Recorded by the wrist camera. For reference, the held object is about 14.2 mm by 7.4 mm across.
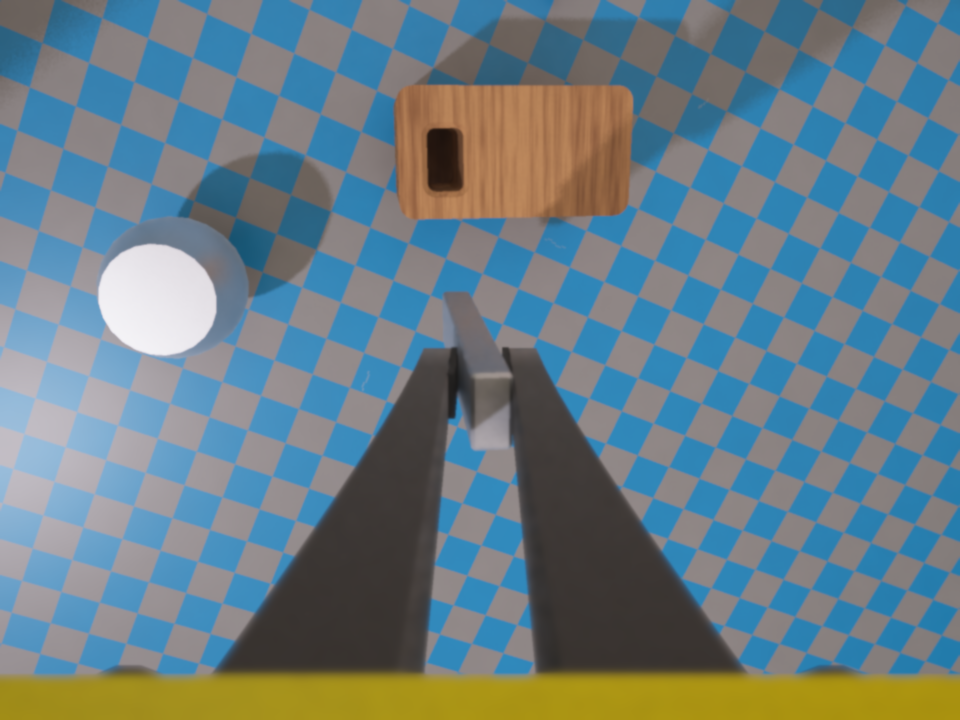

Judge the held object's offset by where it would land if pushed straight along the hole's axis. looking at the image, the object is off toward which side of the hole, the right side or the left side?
the right side
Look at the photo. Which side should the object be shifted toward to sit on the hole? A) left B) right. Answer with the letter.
A
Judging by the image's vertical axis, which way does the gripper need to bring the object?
Up
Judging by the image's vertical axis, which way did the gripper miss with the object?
Down
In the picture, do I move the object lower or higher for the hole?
Move it higher in the picture.
